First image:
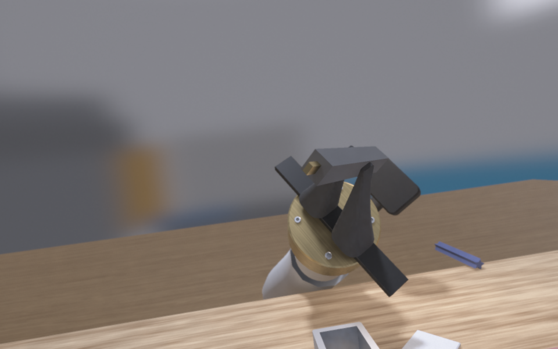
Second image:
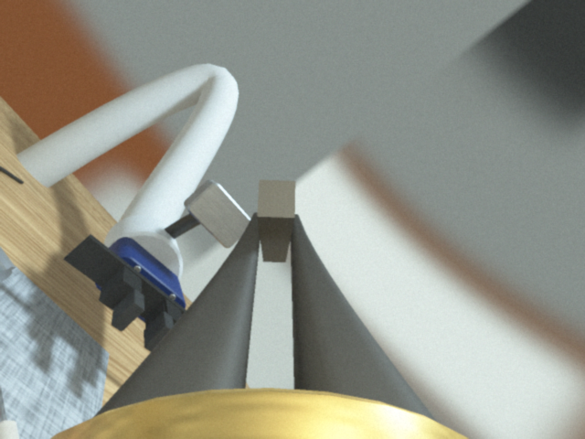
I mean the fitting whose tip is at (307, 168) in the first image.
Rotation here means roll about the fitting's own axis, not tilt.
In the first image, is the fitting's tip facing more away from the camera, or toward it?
toward
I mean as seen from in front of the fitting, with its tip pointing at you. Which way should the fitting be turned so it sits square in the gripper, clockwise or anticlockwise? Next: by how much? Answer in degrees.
0.0 degrees
